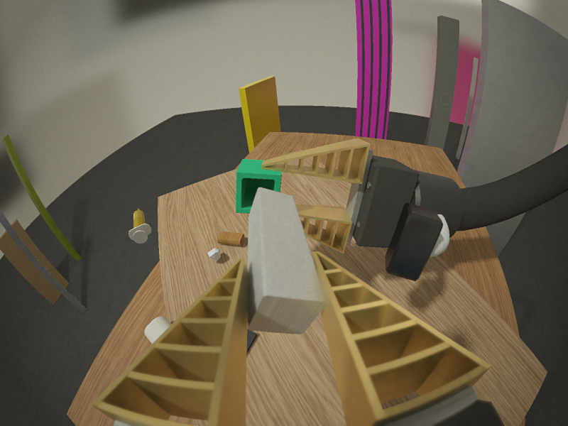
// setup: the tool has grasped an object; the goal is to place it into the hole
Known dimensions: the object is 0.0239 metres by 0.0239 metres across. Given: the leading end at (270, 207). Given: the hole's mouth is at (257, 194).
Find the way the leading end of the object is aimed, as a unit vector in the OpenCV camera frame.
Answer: [-0.11, -0.52, 0.85]
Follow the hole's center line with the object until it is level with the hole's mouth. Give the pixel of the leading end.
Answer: (270, 194)
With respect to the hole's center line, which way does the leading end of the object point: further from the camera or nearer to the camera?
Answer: nearer
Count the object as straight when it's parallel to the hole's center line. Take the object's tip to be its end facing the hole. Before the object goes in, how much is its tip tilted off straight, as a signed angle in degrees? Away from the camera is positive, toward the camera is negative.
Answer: -5°
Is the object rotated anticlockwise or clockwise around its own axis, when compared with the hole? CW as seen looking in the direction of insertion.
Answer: clockwise
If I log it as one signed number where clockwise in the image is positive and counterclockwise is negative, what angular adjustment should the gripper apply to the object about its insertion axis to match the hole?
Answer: -14°
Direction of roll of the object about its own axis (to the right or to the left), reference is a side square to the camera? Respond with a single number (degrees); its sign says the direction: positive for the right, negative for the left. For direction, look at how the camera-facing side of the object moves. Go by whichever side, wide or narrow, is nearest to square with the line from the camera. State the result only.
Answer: 24
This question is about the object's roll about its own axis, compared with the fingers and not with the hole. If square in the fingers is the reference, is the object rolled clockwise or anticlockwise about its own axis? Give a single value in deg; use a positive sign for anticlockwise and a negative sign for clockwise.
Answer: -23
